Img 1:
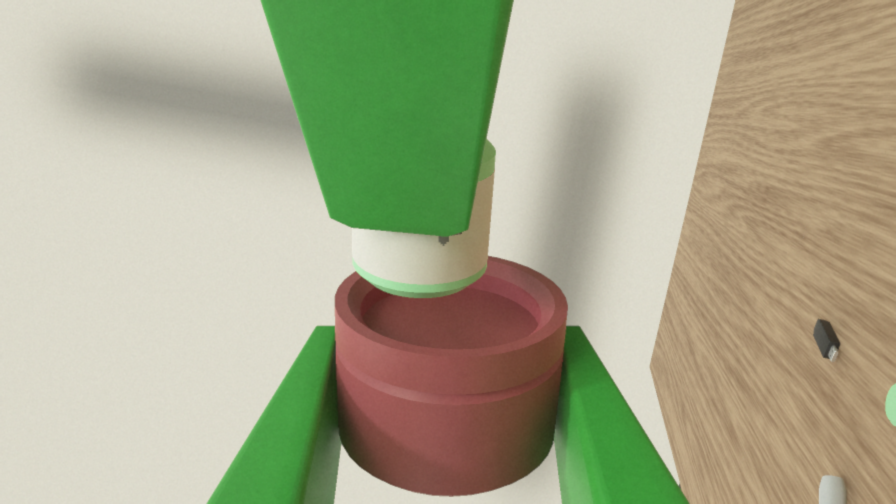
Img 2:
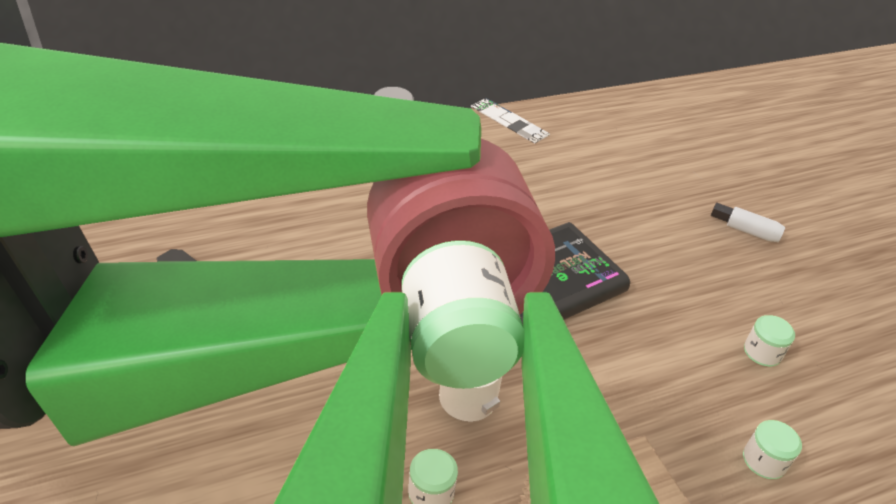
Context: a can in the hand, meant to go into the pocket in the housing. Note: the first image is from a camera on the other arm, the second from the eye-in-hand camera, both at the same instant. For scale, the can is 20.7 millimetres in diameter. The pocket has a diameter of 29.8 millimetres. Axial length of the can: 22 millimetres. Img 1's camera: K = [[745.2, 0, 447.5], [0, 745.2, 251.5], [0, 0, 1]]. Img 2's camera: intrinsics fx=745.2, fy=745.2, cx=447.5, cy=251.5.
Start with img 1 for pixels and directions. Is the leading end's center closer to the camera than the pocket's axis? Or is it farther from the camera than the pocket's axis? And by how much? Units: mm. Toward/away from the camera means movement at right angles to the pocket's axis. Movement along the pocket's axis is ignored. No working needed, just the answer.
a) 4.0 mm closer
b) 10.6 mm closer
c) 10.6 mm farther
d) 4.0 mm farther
a
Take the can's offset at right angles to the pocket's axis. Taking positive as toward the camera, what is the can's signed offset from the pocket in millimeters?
+4.0 mm
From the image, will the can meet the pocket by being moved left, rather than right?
No
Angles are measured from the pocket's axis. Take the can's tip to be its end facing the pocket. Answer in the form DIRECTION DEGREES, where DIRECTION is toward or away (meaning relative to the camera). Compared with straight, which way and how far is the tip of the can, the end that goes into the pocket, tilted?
away 2.4
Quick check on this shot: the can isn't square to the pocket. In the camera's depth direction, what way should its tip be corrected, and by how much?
Toward the camera, 2.4°
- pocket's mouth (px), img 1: (451, 296)
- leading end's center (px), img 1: (419, 272)
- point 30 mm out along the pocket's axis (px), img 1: (457, 115)
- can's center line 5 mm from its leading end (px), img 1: (420, 242)
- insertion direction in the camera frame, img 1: [-0.03, 0.92, 0.39]
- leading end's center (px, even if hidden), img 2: (452, 275)
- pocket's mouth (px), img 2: (468, 270)
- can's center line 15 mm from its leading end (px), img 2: (464, 328)
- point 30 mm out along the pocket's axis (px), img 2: (503, 375)
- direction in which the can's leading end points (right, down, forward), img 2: [-0.15, -0.63, 0.76]
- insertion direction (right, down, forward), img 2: [-0.19, -0.61, 0.77]
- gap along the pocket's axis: 6.1 mm
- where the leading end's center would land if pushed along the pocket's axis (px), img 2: (446, 256)
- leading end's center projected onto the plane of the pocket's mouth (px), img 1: (418, 306)
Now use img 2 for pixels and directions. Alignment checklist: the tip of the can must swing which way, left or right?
left
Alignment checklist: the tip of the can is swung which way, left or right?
right
